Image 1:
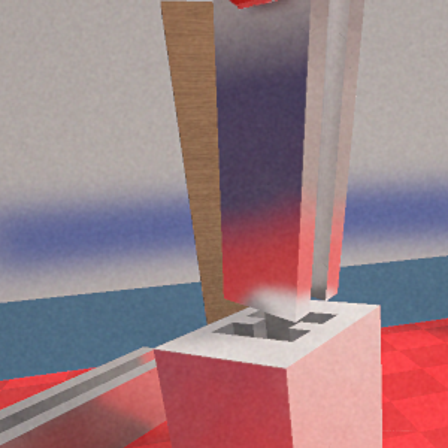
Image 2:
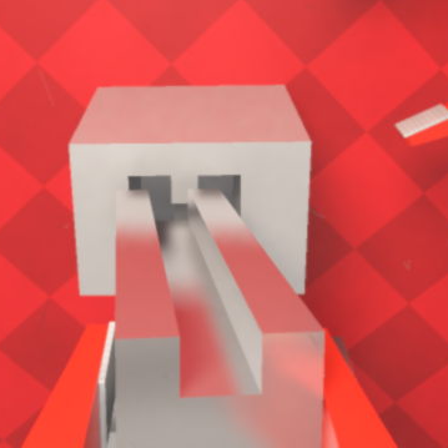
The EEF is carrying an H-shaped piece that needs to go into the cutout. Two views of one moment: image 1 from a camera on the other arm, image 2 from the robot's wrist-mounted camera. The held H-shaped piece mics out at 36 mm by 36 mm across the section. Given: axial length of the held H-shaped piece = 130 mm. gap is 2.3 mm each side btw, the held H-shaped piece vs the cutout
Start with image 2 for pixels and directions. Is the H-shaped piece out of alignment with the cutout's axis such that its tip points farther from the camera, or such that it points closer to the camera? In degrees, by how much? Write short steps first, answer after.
Tip at (167, 239)
50 mm back along its center line: (180, 285)
If it were straight, that would be at (161, 318)
The difference has a component of 31.6 px closer to the camera
At about 3.05 px/mm, that's 31.6 / 3.05 = 10.4 mm
Its tail end leans asin(10.4 / 50) = 12° that way, so its tip points farther from the camera
Answer: Farther, 12°
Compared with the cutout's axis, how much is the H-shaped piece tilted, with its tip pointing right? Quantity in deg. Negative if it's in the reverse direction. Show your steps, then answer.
Tip at (167, 239)
50 mm back along its center line: (180, 285)
If it were straight, that would be at (161, 318)
The difference has a component of 16.7 px right
At about 3.5 px/mm, that's 16.7 / 3.5 = 4.8 mm
Its tail end leans asin(4.8 / 50) = 6° that way, so its tip points left
Answer: -6
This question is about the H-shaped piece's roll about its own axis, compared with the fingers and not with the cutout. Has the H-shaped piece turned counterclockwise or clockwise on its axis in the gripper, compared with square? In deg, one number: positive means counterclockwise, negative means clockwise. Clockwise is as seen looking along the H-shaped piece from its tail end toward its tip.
1
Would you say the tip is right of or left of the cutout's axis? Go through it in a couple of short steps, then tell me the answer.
Tip at (167, 239), cutout at (185, 226)
Gap along the axis ≈ 10.9 mm
Pushed straight in, it lands at (168, 226)
Its miss has a component of 16.4 px left
Scale that way ≈ 2.72 px/mm
Offset = 16.4 / 2.72 = 6.0 mm
Answer: Left
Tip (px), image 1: (282, 295)
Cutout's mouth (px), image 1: (276, 323)
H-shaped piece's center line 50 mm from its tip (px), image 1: (286, 177)
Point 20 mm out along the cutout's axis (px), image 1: (272, 277)
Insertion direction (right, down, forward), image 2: [0.01, -0.33, 0.94]
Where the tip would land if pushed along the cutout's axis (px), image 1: (284, 319)
